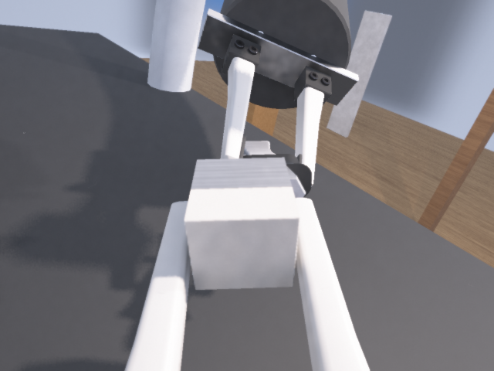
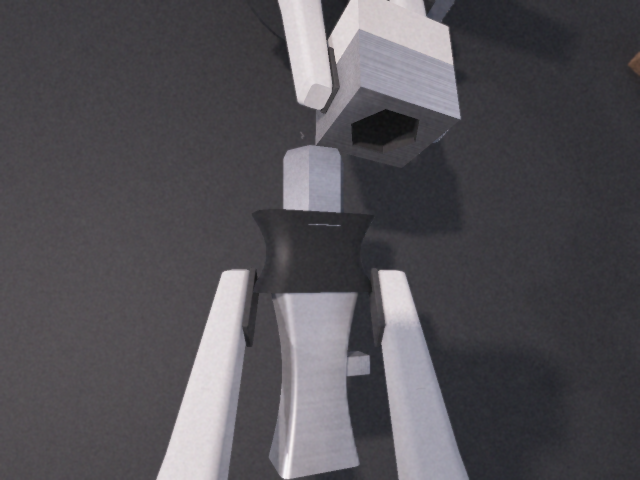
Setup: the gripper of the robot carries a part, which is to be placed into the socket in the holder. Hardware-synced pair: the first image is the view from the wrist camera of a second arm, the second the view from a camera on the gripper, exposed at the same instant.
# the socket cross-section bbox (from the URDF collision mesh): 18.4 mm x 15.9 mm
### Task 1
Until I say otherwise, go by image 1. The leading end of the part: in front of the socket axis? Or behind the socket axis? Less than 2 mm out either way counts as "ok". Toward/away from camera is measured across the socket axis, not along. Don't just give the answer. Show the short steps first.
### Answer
Image 1: tip at (286, 195), socket at (241, 191)
Image 2: tip at (314, 153), socket at (384, 133)
Let g be the gap along the axis, d the offset away from image 1's camera, and s the offset to the right in image 1
s ≈ 15.3 mm
In image 1 it looks -2.0 mm out along the axis: 0.56 g - 0.82 d + 0.1 s = -2.0
In image 2 it looks 3.3 mm out along the axis: 0.82 g + 0.43 d - 0.38 s = 3.3
Solving: g = 6.5 mm, d = 8.8 mm
So: behind

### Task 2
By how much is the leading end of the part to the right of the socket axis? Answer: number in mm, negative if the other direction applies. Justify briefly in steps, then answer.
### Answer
Tip at (286, 195), socket at (241, 191)
Gap along the axis ≈ 6.4 mm
Pushed straight in, it lands at (288, 206)
Its miss has a component of 44.9 px to the right
Scale that way ≈ 2.93 px/mm
Offset = 44.9 / 2.93 = 15.3 mm
So: +15.3

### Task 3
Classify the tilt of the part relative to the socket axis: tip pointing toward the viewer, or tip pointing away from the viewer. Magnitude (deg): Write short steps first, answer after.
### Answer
Tip at (286, 195)
50 mm back along its center line: (261, 162)
If it were straight, that would be at (273, 137)
The difference has a component of 21.2 px away from the viewer
At about 1.78 px/mm, that's 21.2 / 1.78 = 11.9 mm
Its tail end leans asin(11.9 / 50) = 14° that way, so its tip points toward the viewer
So: toward, 14 degrees

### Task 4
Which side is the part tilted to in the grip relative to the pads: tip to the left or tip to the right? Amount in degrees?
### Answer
0 degrees

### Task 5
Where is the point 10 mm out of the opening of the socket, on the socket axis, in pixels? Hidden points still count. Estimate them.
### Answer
(241, 175)

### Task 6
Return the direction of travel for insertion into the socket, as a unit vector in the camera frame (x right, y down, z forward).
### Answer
[0.03, 0.55, -0.84]

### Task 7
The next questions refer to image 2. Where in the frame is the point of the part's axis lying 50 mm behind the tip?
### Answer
(313, 359)

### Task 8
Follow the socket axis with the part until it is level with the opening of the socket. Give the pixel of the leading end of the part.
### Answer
(314, 131)

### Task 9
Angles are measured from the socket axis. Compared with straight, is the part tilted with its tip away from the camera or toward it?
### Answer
It's tilted with its tip toward the camera.

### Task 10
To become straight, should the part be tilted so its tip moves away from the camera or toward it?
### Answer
It should be tilted so its tip moves away from the camera.
